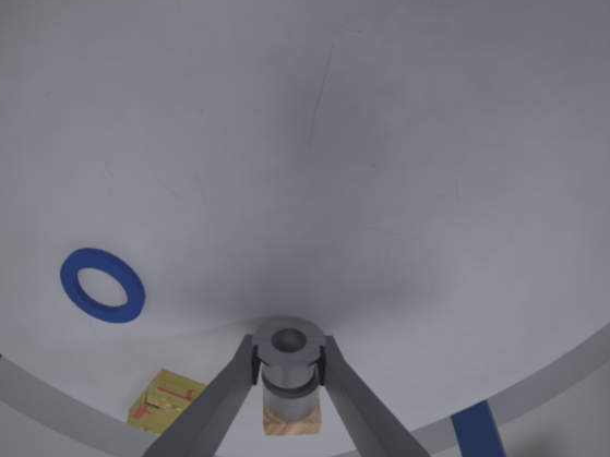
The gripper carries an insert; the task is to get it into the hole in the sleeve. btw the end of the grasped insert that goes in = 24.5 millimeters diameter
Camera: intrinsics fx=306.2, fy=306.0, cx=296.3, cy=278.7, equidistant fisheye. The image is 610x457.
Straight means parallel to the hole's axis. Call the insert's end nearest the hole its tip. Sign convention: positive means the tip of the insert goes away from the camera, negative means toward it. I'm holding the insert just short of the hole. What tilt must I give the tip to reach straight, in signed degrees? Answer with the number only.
9.5

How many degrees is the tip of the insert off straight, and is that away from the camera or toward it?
9.5°, toward the camera

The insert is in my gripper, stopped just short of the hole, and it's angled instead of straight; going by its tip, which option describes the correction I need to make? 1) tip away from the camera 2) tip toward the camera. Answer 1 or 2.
1

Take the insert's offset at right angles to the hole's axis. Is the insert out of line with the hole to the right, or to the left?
left

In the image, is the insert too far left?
Yes

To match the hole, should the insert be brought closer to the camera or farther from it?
Farther

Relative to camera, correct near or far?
Far
